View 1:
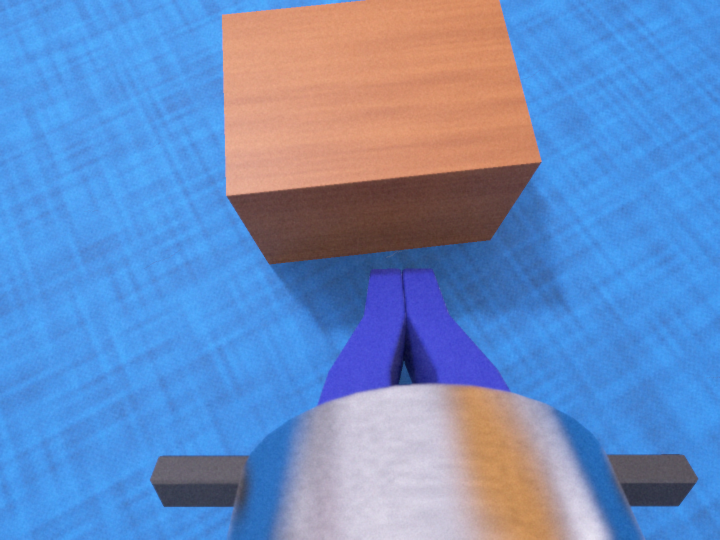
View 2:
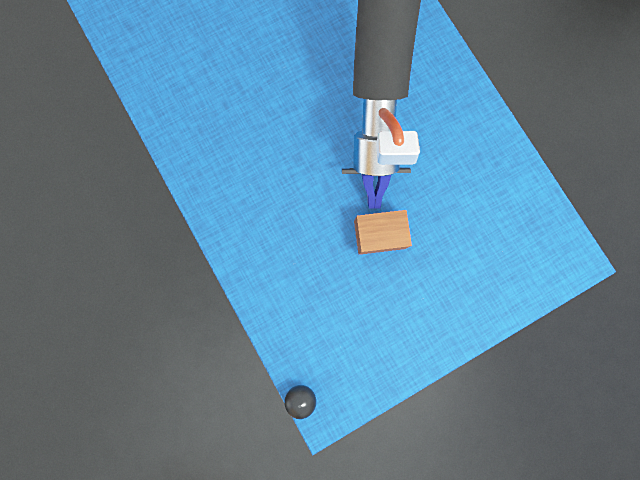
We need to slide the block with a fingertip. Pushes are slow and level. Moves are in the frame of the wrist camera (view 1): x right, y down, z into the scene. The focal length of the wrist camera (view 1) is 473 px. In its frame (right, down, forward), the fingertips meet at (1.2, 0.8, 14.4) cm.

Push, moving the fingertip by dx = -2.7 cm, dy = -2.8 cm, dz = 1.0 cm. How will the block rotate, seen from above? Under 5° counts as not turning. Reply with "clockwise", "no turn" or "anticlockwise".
clockwise

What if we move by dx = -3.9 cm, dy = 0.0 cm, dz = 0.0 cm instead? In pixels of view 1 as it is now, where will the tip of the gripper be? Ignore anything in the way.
(272, 295)
